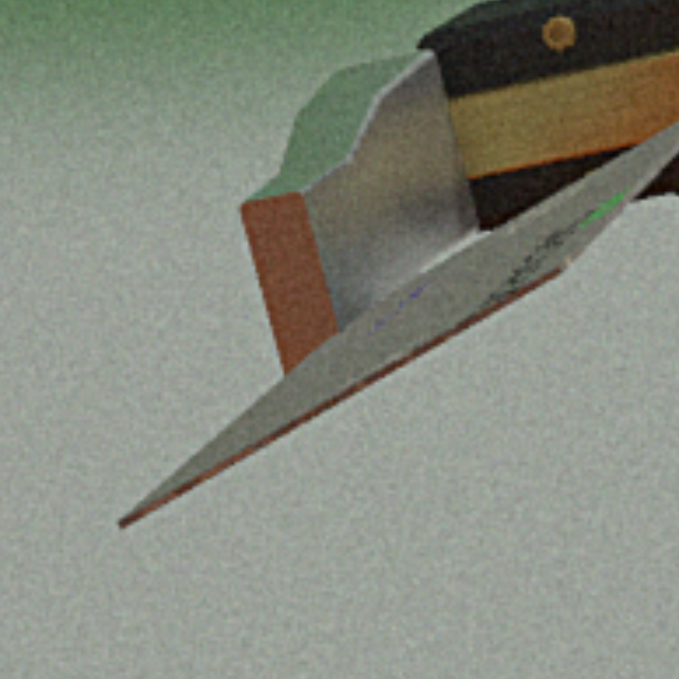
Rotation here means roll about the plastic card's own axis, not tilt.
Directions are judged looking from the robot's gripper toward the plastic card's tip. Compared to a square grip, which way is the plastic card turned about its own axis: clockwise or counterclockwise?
Clockwise
